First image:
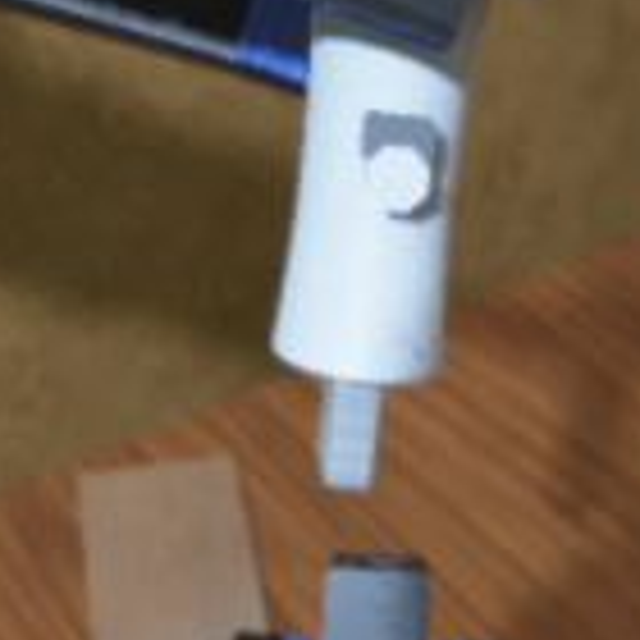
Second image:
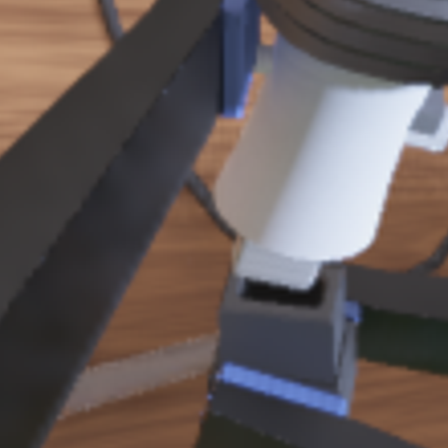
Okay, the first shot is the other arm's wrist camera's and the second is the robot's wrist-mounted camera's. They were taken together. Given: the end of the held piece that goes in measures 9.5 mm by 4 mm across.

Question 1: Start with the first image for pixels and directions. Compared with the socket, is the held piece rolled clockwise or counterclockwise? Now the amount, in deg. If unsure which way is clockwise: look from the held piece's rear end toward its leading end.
Counterclockwise, 8 deg
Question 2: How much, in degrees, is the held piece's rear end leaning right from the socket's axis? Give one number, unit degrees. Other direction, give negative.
4
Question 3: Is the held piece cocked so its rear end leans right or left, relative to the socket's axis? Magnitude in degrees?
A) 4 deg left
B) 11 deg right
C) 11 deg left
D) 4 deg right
D
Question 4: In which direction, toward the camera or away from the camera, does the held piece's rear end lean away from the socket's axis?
Toward
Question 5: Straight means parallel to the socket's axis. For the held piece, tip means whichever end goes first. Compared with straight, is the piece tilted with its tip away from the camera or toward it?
It's tilted with its tip away from the camera.
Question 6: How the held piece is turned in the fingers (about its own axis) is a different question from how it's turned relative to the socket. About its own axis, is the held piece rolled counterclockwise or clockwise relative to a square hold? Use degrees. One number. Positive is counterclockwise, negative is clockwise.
3
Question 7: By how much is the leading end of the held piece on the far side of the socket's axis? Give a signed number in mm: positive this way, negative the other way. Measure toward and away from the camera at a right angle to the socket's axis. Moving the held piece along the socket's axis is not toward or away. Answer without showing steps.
1
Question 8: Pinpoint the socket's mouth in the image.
(379, 559)
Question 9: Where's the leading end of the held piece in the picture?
(343, 470)
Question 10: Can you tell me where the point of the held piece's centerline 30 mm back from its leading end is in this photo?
(386, 115)
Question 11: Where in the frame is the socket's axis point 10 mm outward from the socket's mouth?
(386, 444)
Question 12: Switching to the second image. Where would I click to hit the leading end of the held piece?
(270, 268)
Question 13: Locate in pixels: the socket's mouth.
(282, 286)
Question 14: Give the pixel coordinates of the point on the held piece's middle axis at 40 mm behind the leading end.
(374, 7)
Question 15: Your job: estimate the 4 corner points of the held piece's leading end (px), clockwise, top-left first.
(234, 247), (309, 263), (307, 289), (231, 274)
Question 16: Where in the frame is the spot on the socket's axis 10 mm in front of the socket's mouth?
(281, 230)
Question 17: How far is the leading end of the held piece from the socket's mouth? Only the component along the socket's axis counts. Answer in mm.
8 mm
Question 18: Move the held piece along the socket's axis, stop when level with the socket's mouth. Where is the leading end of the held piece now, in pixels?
(272, 310)
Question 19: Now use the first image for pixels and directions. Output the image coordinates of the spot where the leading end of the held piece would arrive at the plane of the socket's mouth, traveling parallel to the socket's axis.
(338, 556)
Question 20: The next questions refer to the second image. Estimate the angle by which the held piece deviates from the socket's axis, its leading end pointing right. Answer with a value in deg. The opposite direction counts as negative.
-16
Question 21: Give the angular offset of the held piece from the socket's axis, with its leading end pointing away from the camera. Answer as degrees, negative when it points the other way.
0
